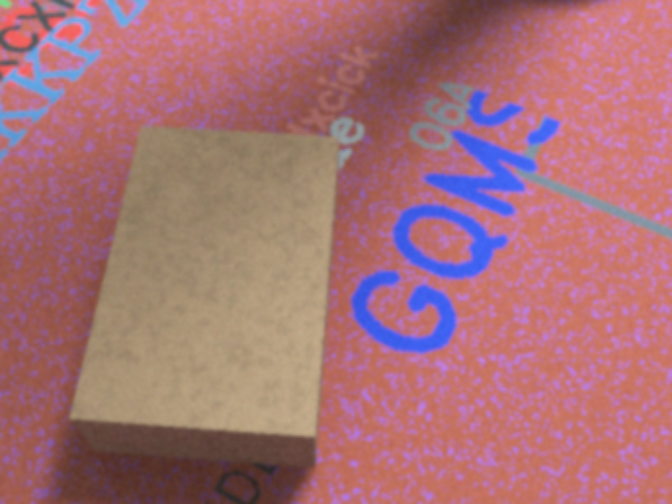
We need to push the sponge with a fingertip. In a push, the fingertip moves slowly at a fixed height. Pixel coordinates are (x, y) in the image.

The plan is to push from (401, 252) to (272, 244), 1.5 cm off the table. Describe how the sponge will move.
It slides, and turns counterclockwise by about 10° (seen from above).
